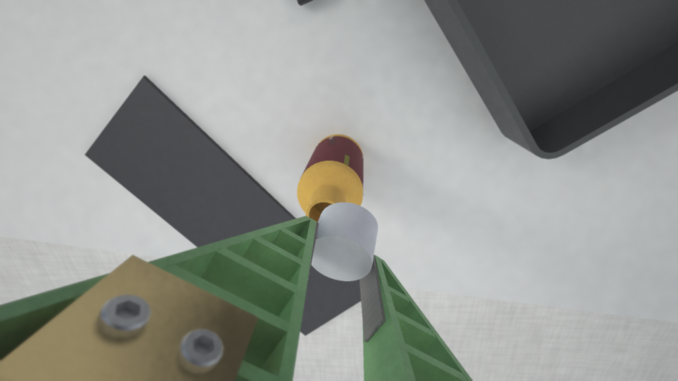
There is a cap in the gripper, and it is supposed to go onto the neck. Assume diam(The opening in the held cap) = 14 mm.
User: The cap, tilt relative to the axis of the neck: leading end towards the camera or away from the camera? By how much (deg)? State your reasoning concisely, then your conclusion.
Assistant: If it were straight, the cap would be seen about 30° from end-on
It's seen about 45° from end-on
Its rear end leans 45 - 30 = 15° away from the camera, so its leading end points towards the camera
So: towards, 15 degrees
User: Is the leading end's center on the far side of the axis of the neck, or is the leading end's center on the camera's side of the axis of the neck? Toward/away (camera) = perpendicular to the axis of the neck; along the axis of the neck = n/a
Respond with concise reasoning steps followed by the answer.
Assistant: Leading end at (348, 224), neck at (324, 216)
Gap along the axis ≈ 8.1 mm
Pushed straight on, it lands at (349, 211)
Its miss has a component of 8.9 px towards the camera
Scale that way ≈ 2.74 px/mm
Offset = 8.9 / 2.74 = 3.2 mm
So: camera's side
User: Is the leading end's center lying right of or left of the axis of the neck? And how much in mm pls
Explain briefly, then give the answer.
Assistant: Leading end at (348, 224), neck at (324, 216)
Gap along the axis ≈ 8.1 mm
Pushed straight on, it lands at (349, 211)
Its miss has a component of 24.2 px right
Scale that way ≈ 3.12 px/mm
Offset = 24.2 / 3.12 = 7.8 mm
So: right, 7.8 mm
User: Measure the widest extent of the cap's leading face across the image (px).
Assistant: 59 px
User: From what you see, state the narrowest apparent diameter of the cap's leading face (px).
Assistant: 42 px
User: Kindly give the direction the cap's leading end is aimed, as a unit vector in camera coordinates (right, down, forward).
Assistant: [0.21, -0.60, 0.77]
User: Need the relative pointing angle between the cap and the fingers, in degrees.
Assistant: 22 degrees
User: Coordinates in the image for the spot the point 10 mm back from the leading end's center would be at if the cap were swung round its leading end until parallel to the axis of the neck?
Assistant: (347, 243)
